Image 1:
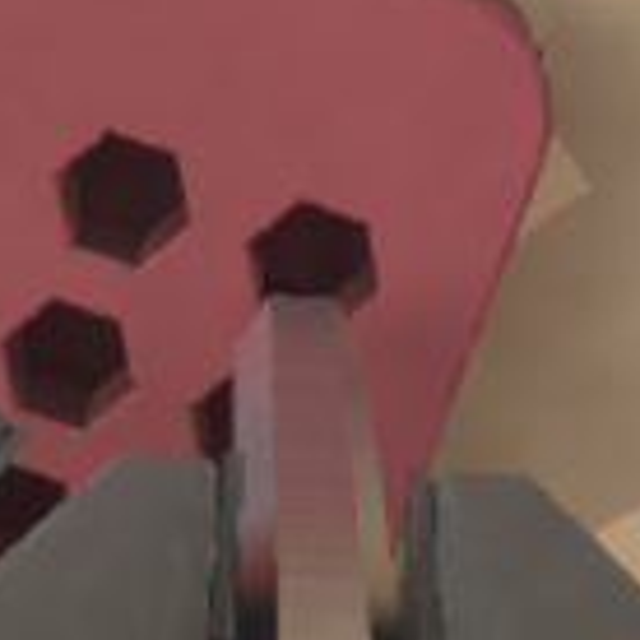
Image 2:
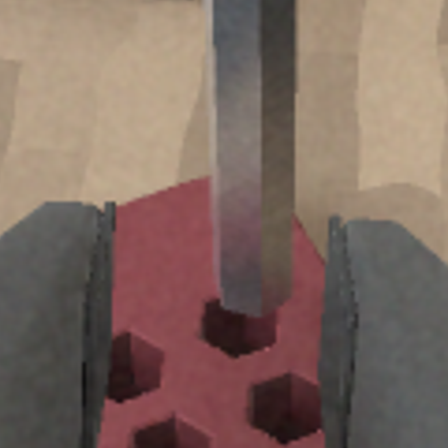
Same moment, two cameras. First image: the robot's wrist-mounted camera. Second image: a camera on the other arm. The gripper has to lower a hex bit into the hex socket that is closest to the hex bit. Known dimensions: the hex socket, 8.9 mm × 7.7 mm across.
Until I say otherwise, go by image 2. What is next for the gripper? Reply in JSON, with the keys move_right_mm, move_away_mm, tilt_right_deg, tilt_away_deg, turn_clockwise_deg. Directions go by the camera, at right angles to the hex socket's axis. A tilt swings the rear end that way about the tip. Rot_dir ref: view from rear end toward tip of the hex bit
{"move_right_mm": -1.4, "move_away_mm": 2.7, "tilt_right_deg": 0, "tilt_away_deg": -2, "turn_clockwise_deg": 17}
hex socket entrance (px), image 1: [314, 269]
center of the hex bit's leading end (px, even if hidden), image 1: [299, 350]
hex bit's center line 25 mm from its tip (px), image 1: [305, 458]
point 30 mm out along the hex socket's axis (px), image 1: [311, 400]
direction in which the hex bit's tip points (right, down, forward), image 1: [-0.07, -0.39, 0.92]
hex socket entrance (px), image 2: [239, 321]
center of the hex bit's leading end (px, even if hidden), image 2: [253, 289]
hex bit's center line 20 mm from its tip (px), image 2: [251, 145]
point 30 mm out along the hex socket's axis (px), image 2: [235, 119]
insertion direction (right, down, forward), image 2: [-0.02, 0.53, 0.85]
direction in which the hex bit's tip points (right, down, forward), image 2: [-0.02, 0.56, 0.83]
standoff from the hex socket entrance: 8.7 mm
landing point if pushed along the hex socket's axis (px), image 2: [253, 342]
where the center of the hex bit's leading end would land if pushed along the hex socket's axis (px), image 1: [300, 314]
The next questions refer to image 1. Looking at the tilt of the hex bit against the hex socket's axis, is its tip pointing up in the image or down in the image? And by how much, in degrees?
1° down
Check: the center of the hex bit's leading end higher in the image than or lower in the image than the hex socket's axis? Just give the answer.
lower
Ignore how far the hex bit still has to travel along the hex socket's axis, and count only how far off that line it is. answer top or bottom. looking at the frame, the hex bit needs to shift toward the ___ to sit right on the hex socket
top
